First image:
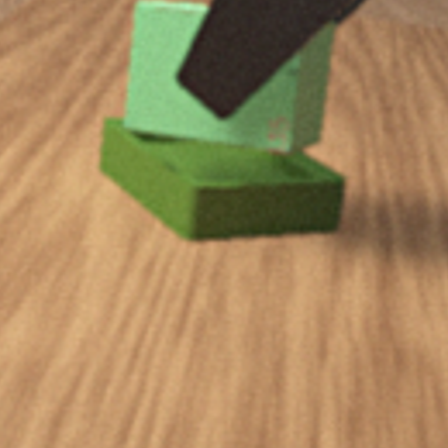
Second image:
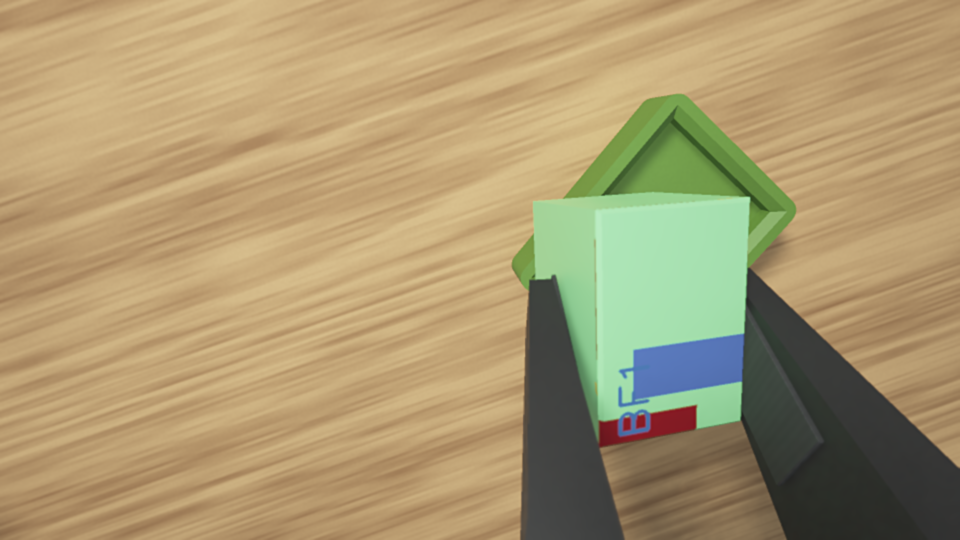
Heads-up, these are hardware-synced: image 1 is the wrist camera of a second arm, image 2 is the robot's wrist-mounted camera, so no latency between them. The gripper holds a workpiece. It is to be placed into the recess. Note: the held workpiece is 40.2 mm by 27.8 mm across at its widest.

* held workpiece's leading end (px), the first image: [224, 137]
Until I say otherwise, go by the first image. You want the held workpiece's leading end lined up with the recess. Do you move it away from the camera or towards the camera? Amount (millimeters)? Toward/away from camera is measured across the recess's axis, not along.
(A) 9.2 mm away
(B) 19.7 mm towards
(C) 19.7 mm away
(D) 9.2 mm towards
C
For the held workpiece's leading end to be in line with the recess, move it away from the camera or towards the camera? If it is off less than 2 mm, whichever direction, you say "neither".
away
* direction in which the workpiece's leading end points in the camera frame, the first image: [-0.11, 0.98, 0.14]
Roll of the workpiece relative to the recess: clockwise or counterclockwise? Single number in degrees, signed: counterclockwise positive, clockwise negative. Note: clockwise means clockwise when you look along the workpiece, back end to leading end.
+42
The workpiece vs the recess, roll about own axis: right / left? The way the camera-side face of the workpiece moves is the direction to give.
right
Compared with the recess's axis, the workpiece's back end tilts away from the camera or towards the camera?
away
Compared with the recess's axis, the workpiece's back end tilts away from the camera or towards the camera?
away
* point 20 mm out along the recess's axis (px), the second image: [704, 265]
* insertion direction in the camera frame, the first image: [-0.13, 0.95, 0.29]
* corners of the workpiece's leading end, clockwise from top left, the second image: [534, 204], [648, 195], [647, 361], [541, 378]
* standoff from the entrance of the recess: 8.2 mm
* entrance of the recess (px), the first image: [221, 147]
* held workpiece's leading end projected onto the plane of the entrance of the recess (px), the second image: [583, 277]
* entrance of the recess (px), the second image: [659, 244]
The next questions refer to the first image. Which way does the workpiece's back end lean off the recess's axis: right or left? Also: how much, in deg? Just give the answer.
left, 1°
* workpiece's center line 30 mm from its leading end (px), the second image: [676, 325]
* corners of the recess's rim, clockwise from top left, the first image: [122, 122], [237, 120], [326, 174], [202, 179]
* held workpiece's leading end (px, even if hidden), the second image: [594, 287]
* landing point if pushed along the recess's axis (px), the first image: [220, 170]
